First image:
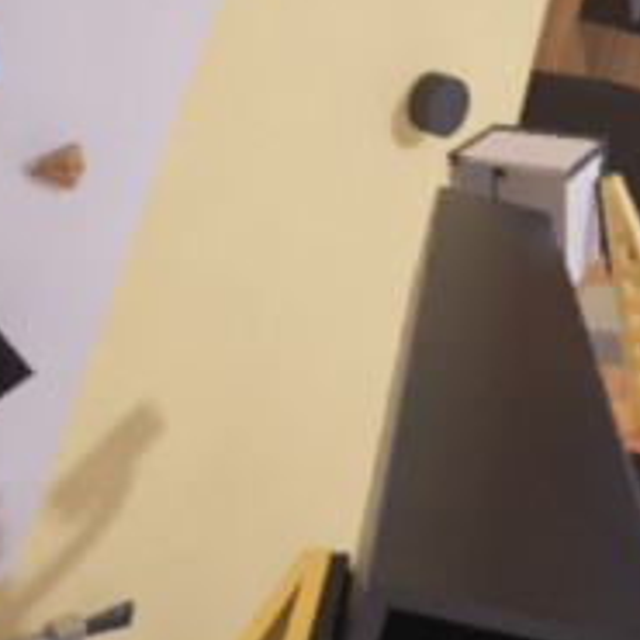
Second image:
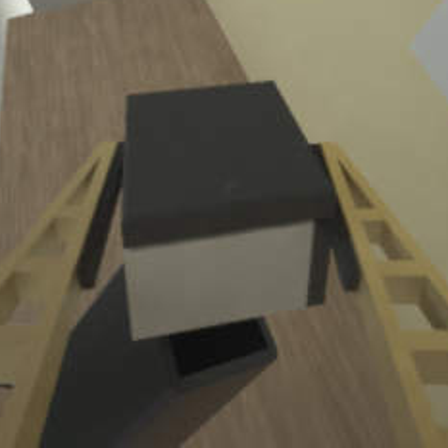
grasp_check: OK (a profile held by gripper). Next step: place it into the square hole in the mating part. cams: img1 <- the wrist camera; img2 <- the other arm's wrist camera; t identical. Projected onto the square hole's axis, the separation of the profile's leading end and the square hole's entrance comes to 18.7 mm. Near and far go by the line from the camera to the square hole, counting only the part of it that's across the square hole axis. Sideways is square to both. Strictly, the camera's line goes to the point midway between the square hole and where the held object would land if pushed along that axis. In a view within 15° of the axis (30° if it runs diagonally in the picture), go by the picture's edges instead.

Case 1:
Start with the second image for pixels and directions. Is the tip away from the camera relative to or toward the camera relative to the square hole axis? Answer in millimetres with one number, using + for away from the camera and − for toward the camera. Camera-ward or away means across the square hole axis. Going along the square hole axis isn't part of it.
-0.5
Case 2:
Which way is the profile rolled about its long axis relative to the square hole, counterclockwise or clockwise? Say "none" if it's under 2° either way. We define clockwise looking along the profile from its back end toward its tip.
Clockwise
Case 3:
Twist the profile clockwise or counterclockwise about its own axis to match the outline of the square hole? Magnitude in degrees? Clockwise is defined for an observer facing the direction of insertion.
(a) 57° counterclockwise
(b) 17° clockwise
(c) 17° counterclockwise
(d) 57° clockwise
c
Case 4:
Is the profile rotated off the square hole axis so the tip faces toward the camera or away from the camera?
Toward
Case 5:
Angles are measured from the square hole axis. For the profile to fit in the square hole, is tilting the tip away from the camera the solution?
Yes
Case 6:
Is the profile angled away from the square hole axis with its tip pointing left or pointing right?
Right
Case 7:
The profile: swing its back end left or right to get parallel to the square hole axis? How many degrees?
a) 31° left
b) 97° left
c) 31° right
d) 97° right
c
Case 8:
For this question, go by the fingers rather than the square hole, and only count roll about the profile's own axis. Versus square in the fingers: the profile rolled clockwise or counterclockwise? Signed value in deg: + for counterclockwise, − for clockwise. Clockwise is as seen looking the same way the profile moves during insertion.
-16
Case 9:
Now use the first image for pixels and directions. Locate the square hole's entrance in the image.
x=507, y=222
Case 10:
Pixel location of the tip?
x=480, y=254
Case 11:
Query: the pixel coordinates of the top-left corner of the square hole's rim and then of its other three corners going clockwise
x=454, y=162, x=558, y=177, x=559, y=283, x=462, y=262
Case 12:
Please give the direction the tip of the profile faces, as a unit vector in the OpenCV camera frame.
[0.03, -0.38, 0.92]
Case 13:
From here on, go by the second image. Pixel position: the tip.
x=206, y=297
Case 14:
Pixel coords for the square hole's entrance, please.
x=215, y=236
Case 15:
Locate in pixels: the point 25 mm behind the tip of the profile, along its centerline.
x=156, y=352
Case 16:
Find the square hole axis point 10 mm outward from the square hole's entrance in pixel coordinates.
x=215, y=268
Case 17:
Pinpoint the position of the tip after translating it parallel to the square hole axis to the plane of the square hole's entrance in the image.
x=205, y=238
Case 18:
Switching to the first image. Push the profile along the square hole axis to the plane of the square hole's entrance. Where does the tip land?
x=514, y=224
